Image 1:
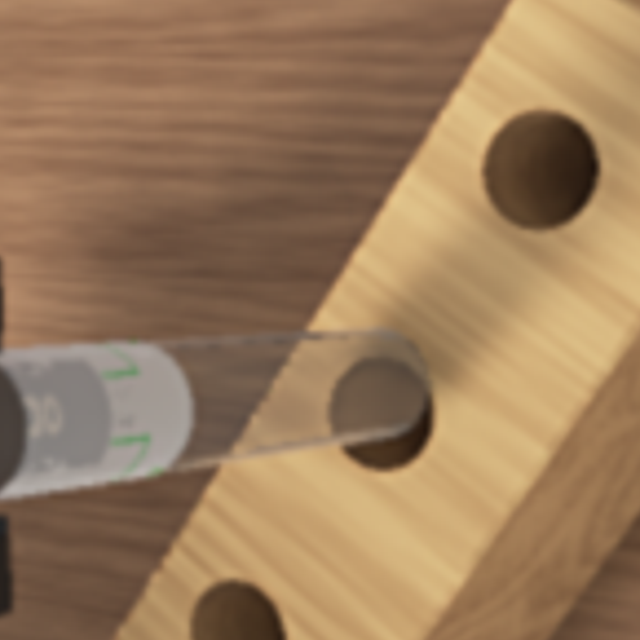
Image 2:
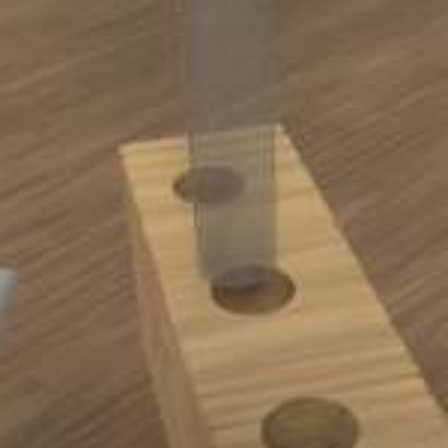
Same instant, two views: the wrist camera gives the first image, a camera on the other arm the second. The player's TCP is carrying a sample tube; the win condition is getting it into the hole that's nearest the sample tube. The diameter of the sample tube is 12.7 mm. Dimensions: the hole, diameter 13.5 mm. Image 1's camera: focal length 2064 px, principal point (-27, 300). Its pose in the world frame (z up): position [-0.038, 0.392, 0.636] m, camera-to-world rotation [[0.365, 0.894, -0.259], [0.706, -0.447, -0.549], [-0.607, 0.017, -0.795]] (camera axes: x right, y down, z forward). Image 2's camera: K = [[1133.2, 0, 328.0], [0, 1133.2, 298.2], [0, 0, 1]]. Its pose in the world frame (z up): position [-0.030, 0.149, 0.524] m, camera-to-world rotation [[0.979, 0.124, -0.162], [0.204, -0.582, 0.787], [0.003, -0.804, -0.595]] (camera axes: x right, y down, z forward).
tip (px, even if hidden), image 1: (381, 382)
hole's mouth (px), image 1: (380, 413)
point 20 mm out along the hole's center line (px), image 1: (297, 425)
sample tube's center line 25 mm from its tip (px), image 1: (274, 393)
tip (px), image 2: (238, 269)
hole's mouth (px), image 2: (252, 289)
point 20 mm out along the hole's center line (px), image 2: (247, 180)
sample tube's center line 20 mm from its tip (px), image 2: (232, 160)
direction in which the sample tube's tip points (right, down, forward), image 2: [0.00, 0.80, 0.60]
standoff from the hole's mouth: 1.7 mm
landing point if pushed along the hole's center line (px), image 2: (239, 278)
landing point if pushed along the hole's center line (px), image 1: (388, 381)

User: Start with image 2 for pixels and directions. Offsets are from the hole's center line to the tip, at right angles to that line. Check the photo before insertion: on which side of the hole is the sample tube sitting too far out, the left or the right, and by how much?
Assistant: The left, 2.1 mm

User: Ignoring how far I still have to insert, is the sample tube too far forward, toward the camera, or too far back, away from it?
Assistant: It's too far back.

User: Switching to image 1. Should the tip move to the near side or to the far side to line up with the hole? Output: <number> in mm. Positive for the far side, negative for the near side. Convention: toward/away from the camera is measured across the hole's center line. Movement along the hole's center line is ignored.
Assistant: 1.5
